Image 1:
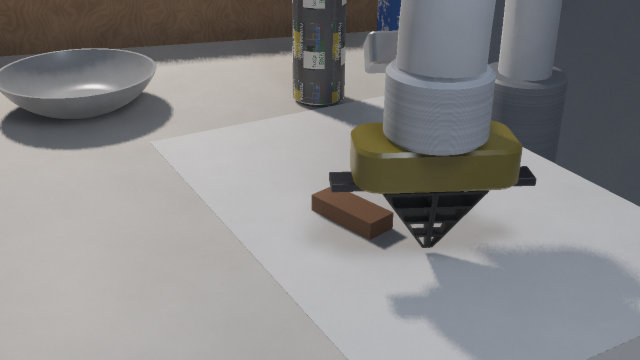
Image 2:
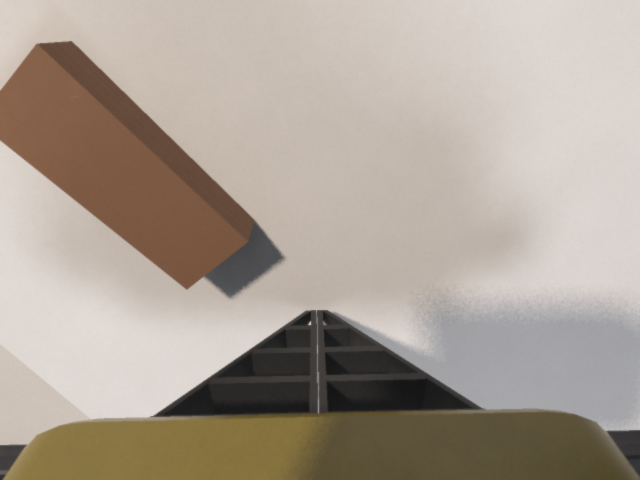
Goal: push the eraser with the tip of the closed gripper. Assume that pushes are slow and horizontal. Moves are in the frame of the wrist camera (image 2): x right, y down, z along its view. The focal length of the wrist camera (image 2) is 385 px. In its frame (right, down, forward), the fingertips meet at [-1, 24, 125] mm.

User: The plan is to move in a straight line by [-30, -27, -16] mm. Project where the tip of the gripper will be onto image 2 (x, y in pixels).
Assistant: [211, 230]

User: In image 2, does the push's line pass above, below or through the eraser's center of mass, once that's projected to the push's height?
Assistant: Through it

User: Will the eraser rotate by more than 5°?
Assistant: No

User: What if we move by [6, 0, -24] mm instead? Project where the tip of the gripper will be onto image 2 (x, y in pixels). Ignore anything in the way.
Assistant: [338, 332]
